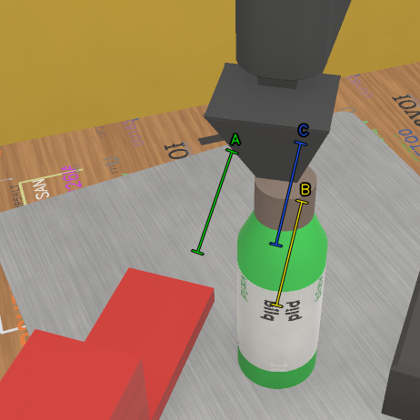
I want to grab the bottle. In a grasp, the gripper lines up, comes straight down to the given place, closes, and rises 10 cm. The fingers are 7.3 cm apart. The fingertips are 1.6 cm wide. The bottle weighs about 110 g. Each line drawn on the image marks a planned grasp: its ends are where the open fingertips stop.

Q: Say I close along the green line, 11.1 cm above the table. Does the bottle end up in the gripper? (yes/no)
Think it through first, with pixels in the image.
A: Open fingertips: (197, 252) and (232, 151)
Way in: clear.
Between the pads: nothing. They close 1.0 cm to the side of it.
Answer: no
